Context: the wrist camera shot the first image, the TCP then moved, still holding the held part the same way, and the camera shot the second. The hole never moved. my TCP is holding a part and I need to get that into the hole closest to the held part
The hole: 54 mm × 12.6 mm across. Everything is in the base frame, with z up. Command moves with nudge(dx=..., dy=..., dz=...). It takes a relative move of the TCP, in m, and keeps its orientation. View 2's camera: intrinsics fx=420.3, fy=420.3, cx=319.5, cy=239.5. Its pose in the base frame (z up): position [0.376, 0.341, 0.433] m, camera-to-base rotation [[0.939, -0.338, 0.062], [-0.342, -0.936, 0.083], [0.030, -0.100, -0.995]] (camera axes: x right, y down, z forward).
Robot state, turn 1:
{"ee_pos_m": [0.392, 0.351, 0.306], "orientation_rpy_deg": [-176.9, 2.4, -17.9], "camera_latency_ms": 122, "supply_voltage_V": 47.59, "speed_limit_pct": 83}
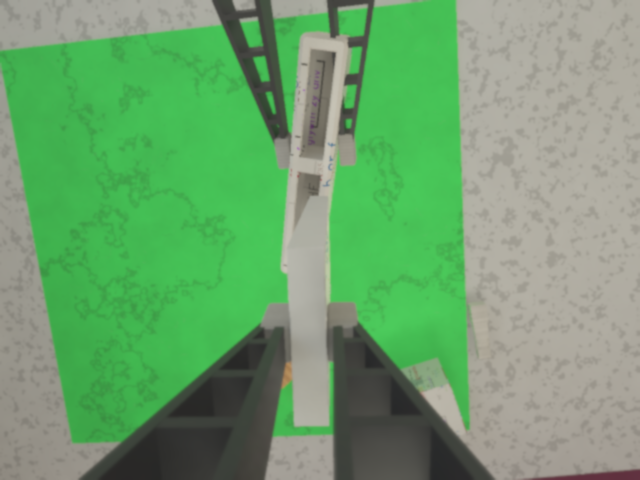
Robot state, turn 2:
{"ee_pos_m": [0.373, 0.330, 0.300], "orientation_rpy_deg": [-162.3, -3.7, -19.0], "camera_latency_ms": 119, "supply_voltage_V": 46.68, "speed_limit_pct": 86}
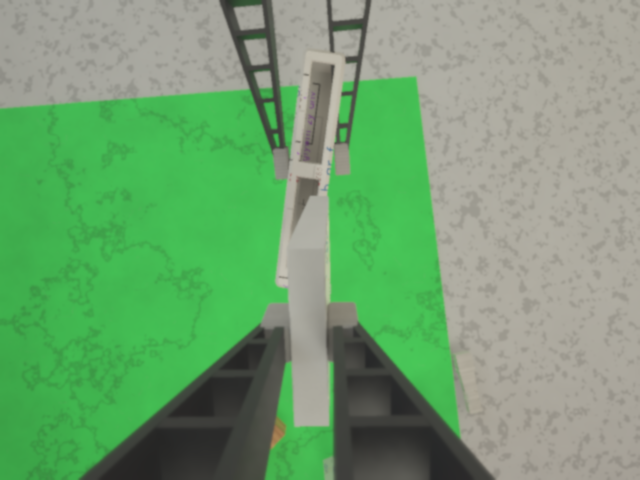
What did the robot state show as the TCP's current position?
[0.373, 0.330, 0.300]

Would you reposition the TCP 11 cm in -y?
nudge(dx=0.000, dy=-0.110, dz=0.000)

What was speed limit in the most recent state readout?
86%

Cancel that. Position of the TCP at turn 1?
[0.392, 0.351, 0.306]

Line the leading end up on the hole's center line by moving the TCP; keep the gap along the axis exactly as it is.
nudge(dx=-0.008, dy=0.010, dz=0.002)
